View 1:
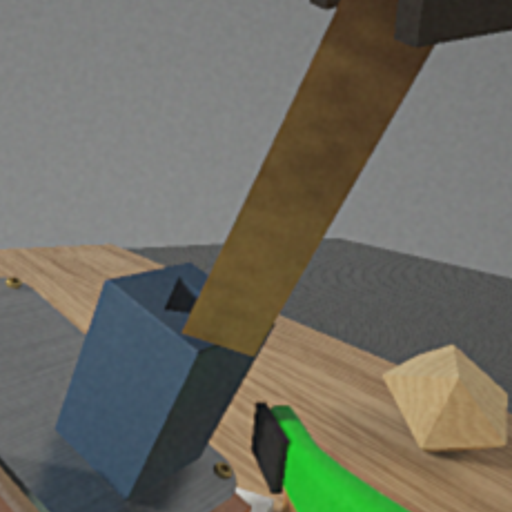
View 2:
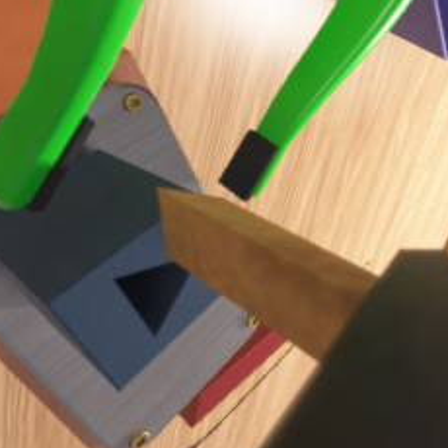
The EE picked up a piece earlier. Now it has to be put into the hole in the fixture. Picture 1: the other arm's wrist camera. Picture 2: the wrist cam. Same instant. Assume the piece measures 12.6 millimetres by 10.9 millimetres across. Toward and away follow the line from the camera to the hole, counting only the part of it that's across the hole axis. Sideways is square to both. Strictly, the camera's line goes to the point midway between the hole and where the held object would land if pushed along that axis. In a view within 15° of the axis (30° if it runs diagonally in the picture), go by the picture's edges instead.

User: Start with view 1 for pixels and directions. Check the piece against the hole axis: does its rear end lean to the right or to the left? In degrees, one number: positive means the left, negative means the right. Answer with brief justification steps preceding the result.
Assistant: Tip at (216, 333)
30 mm back along its center line: (309, 153)
If it were straight, that would be at (306, 152)
The difference has a component of 3.7 px to the right
At about 7.49 px/mm, that's 3.7 / 7.49 = 0.5 mm
Its rear end leans asin(0.5 / 30) = 1° that way, so its tip points to the left
Answer: -1
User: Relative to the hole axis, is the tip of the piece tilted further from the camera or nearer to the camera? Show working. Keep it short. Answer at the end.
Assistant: Tip at (216, 333)
30 mm back along its center line: (309, 153)
If it were straight, that would be at (306, 152)
The difference has a component of 1.5 px further from the camera
At about 1.58 px/mm, that's 1.5 / 1.58 = 0.9 mm
Its rear end leans asin(0.9 / 30) = 2° that way, so its tip points nearer to the camera
Answer: nearer
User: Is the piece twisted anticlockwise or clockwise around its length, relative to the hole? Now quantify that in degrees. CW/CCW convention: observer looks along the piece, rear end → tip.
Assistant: clockwise, 18°
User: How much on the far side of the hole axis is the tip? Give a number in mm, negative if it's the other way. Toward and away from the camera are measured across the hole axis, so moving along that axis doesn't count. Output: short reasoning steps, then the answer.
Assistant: View 1: tip at (216, 333), hole at (193, 301)
View 2: tip at (183, 213), hole at (158, 289)
Let g be the gap along the axis, d the offset away from view 1's camera, and s the offset to the right in view 1
s ≈ 5.9 mm
In view 1 it looks -3.2 mm out along the axis: 0.9 g + 0.44 d - 0.01 s = -3.2
In view 2 it looks -10.9 mm across the axis (down is positive): 0.98 d + 0.21 s = -10.9
Solving: g = 2.6 mm, d = -12.4 mm
Answer: -12.4
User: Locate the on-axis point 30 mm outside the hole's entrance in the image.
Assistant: (267, 137)
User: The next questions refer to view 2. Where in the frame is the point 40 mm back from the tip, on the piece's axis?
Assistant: (353, 312)
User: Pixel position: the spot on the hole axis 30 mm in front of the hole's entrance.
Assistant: (272, 368)
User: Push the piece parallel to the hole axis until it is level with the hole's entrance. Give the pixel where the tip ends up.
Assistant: (175, 209)
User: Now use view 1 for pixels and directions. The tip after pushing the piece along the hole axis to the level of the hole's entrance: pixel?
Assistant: (210, 345)
